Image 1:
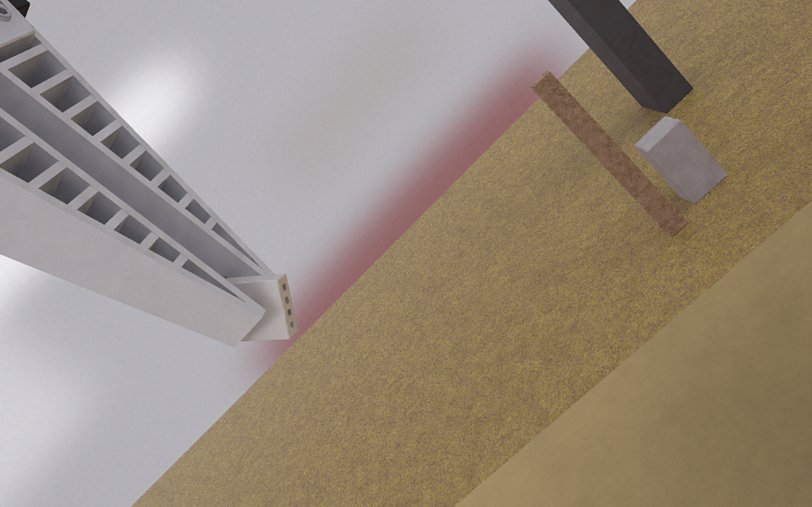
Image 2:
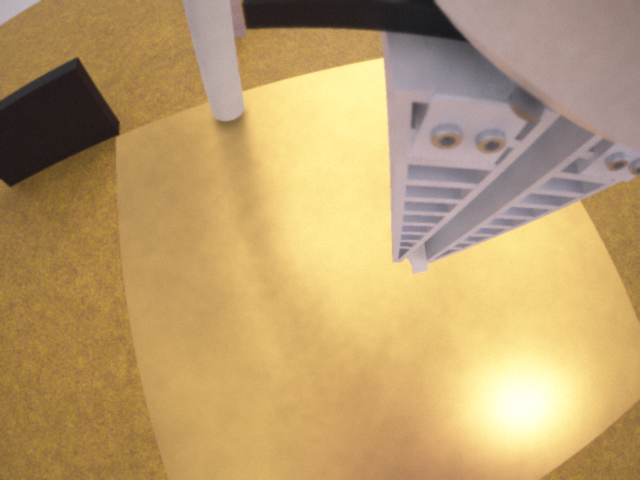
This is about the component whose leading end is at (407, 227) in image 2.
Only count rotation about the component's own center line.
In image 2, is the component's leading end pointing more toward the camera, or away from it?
away
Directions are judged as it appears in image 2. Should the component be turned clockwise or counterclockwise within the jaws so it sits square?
clockwise
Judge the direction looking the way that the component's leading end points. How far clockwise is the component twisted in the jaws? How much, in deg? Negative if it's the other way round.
-18
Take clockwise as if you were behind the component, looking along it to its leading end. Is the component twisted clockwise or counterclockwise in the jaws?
counterclockwise
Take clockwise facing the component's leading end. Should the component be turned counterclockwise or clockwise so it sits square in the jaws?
counterclockwise
